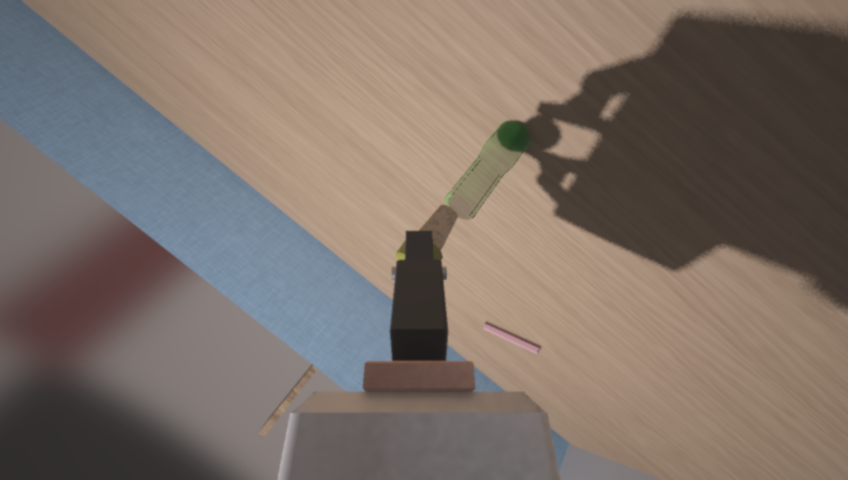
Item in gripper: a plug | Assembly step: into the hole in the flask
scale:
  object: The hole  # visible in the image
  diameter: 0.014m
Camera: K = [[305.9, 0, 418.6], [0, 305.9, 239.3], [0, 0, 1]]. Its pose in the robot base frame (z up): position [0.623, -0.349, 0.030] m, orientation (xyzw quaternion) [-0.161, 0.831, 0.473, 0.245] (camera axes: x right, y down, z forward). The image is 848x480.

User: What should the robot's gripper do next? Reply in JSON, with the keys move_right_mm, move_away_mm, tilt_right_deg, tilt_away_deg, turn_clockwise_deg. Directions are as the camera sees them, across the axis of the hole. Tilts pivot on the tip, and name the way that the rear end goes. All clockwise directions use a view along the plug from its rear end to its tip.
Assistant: {"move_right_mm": 2.9, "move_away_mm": 5.9, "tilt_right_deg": -4, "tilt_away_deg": -6, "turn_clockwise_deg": 0}
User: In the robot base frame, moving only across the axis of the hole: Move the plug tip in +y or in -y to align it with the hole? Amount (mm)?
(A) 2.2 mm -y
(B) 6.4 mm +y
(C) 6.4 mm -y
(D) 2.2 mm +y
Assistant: B
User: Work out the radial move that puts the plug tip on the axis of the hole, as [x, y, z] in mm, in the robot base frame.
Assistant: [-1.3, 6.4, 0.0]
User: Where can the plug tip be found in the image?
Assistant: (448, 211)
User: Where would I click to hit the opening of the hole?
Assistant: (459, 206)
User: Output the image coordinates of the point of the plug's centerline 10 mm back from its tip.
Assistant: (438, 227)
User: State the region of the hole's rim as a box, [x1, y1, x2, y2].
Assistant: [448, 196, 471, 216]
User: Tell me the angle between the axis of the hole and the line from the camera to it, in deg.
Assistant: 55 degrees
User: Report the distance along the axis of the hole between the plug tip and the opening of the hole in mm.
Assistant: 10.4 mm
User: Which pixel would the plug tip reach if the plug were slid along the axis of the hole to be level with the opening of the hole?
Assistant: (459, 197)
